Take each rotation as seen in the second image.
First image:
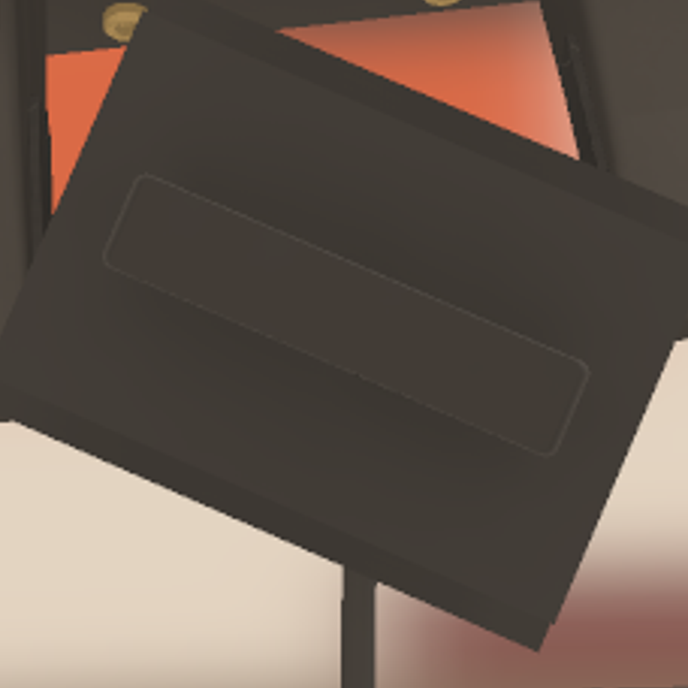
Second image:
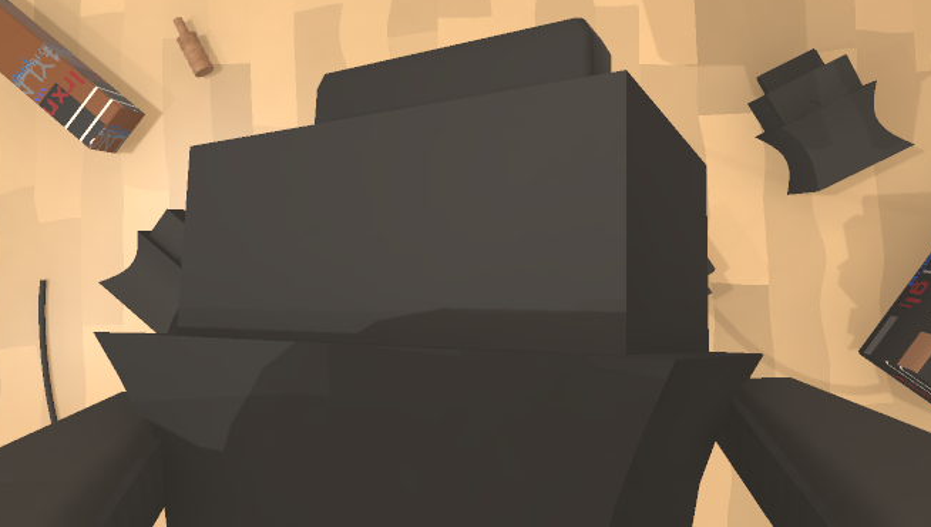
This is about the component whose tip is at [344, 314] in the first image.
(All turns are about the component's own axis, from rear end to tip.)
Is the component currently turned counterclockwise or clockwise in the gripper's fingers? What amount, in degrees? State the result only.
Counterclockwise, 30.3 degrees

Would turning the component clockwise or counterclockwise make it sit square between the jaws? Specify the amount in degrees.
Clockwise, 30.3 degrees
